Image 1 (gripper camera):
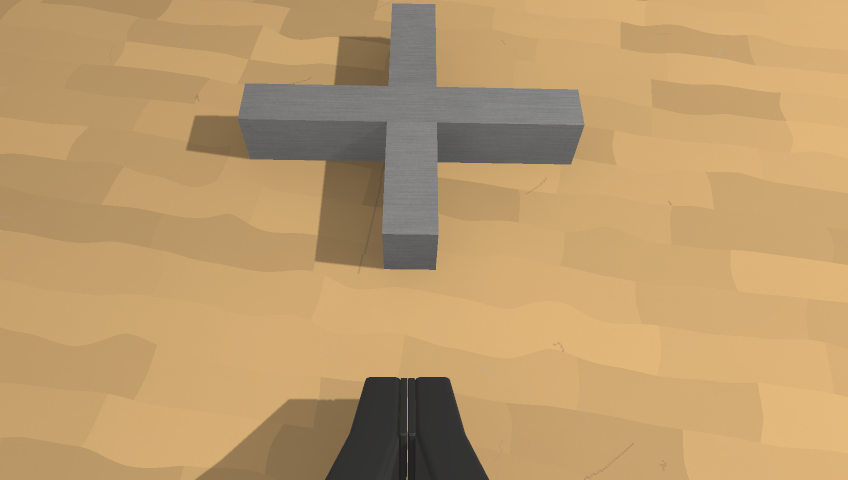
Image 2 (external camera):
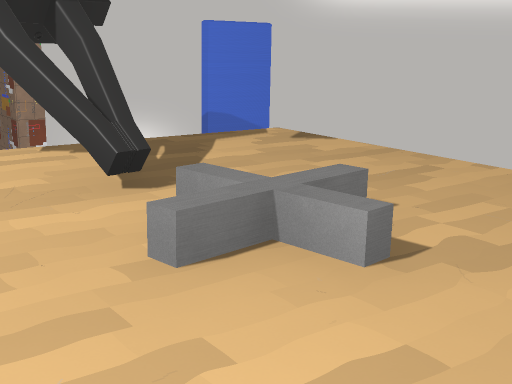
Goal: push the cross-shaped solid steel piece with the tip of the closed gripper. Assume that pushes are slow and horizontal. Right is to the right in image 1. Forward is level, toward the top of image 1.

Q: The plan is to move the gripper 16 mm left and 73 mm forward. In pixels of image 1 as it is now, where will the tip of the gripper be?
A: [356, 161]

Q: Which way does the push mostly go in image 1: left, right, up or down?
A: up

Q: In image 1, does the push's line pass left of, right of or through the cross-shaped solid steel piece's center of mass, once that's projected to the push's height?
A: Left of it

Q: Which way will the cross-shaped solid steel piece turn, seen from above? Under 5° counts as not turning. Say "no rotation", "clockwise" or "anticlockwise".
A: clockwise
